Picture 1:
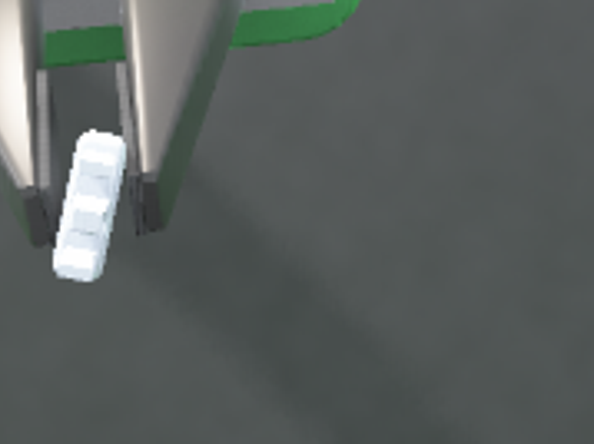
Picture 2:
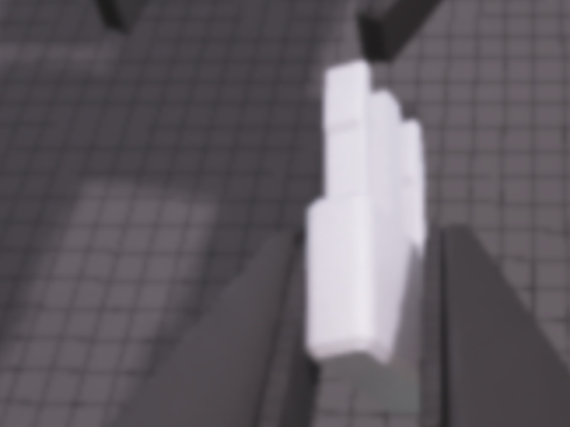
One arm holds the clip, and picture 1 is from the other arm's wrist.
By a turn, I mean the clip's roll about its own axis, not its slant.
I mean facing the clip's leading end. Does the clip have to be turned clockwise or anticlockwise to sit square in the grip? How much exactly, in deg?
20° anticlockwise

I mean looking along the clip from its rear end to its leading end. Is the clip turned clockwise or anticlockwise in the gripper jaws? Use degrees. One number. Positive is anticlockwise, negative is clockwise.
20

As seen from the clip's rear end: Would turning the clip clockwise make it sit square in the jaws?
Yes

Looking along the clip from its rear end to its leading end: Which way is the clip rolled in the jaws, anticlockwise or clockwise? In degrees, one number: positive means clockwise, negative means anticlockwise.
-20
